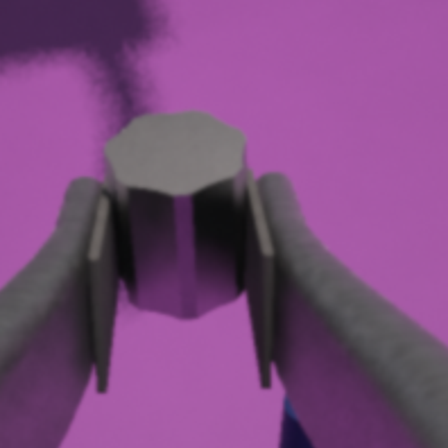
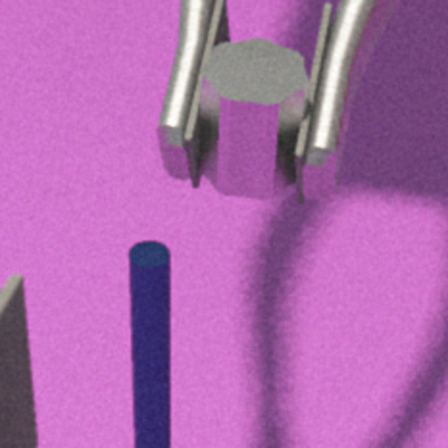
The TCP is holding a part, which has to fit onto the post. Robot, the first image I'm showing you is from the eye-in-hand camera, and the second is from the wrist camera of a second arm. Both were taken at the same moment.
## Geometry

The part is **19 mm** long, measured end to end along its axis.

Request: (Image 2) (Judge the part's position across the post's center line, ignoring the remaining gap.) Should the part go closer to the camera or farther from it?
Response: Farther
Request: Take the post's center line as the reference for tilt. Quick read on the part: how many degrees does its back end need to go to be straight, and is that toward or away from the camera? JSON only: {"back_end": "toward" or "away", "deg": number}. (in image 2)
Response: {"back_end": "away", "deg": 4}
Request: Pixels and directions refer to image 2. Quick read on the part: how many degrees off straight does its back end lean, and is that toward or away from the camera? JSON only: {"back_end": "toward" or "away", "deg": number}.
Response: {"back_end": "toward", "deg": 4}
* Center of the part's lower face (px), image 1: (183,275)
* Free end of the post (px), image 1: (309,401)
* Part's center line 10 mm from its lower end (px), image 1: (179,213)
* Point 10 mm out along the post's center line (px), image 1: (314,357)
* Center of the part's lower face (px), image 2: (249,167)
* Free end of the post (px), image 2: (149,253)
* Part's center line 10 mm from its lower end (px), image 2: (252,118)
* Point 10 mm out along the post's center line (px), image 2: (148,208)
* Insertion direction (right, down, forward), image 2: [-0.06, 0.73, 0.68]
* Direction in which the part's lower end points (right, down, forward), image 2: [-0.08, 0.69, 0.72]
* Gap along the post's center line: 2.37 cm
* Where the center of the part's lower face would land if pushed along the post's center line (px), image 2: (244,278)
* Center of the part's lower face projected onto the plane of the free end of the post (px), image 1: (186,389)
